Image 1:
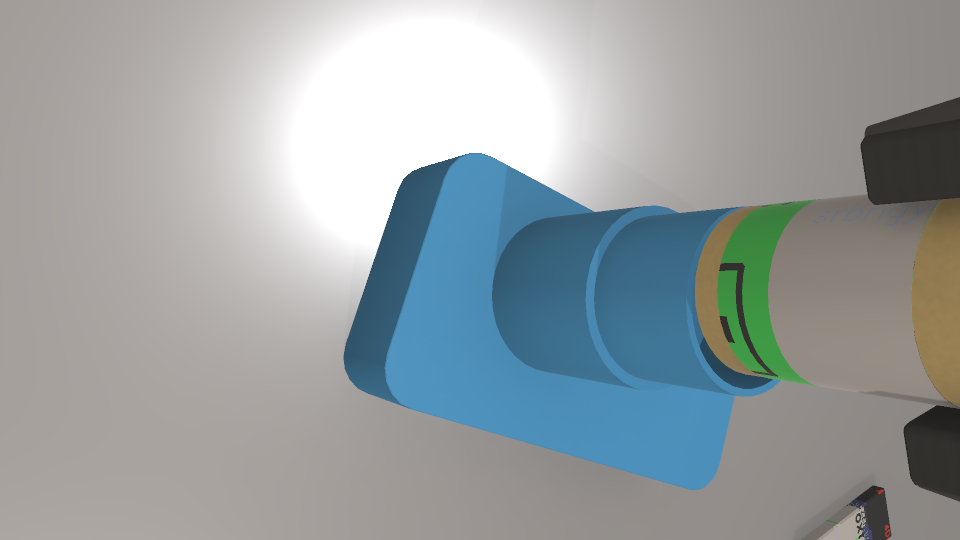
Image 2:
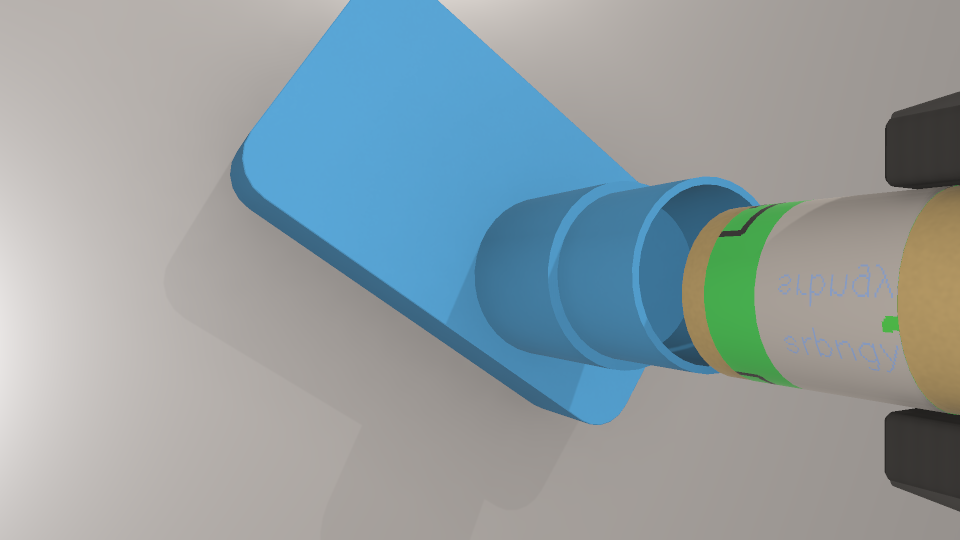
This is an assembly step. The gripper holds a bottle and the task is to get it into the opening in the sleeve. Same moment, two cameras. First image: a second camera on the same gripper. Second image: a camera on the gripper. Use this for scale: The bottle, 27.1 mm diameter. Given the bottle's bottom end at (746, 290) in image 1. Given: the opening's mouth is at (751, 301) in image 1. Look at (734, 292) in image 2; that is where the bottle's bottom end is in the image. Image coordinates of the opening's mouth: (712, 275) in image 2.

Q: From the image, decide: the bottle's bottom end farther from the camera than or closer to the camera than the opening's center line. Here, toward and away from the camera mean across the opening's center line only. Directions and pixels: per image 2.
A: Farther
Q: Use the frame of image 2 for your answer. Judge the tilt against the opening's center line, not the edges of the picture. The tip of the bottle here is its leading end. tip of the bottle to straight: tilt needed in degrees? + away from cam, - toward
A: +3°
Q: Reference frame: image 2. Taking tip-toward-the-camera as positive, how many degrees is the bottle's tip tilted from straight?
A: 3 degrees
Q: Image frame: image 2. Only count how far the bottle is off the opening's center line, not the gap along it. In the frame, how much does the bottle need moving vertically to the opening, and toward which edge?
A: 2.7 mm, toward the top edge
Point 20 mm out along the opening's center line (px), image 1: (871, 305)
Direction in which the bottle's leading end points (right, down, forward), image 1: [-0.48, 0.00, 0.88]
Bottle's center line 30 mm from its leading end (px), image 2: (928, 298)
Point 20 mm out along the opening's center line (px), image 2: (819, 274)
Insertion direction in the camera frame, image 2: [-0.43, 0.01, 0.90]
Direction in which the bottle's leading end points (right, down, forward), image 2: [-0.48, 0.00, 0.88]
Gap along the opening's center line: 1.7 mm
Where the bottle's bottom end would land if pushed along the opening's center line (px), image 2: (726, 292)
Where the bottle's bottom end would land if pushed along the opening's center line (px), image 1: (737, 290)
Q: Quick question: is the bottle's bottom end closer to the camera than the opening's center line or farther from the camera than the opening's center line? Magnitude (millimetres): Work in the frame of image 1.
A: Closer, 3.8 mm
